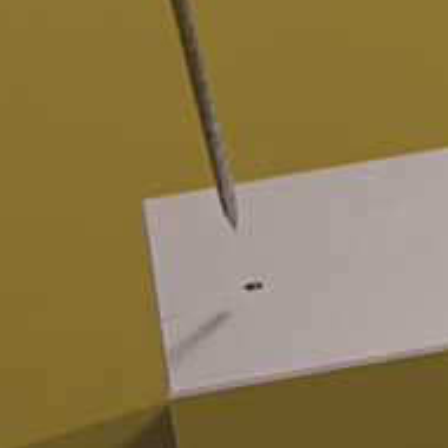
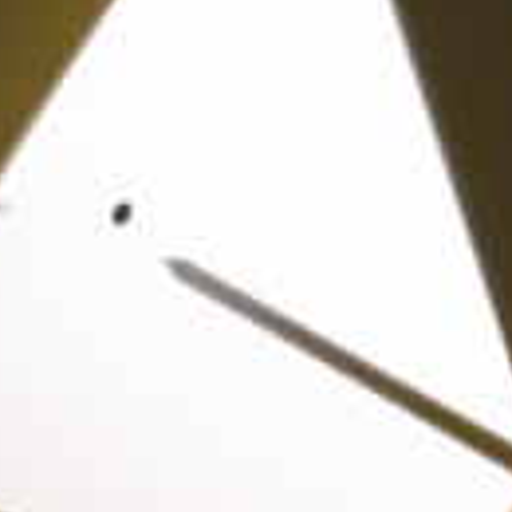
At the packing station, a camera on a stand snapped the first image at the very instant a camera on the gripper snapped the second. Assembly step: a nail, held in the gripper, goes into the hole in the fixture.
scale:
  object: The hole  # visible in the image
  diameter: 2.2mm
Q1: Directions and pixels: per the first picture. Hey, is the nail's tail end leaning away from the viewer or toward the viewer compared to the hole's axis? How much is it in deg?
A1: toward, 0.5 degrees
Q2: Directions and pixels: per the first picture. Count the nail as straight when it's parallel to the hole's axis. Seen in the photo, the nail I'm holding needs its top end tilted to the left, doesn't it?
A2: No
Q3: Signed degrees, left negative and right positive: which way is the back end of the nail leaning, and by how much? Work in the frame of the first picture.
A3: -3.5°
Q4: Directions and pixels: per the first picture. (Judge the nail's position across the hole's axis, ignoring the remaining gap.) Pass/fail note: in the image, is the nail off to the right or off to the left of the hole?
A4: Off to the left
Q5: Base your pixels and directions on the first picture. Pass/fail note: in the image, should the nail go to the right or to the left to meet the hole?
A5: To the right
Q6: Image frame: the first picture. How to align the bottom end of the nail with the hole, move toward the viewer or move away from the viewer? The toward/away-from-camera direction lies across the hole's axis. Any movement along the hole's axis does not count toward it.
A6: away
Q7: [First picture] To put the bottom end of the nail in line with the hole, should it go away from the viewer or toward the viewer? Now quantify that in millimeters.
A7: away, 1.5 mm
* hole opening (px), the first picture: [253, 286]
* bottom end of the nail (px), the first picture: [235, 231]
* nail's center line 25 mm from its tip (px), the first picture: [184, 21]
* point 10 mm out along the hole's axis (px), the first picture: [239, 204]
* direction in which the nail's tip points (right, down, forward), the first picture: [0.18, 0.85, 0.49]
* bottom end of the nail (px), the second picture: [161, 258]
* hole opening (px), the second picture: [122, 213]
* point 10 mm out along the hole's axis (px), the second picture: [200, 256]
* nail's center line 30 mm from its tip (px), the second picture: [418, 404]
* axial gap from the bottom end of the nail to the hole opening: 7.6 mm
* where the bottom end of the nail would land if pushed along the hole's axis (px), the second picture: [103, 226]
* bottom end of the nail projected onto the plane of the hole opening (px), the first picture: [246, 293]
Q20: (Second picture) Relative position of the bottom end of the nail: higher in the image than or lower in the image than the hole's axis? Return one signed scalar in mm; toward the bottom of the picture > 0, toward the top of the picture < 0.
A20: 1.4
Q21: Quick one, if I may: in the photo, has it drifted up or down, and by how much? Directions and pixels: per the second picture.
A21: Down, 1.4 mm
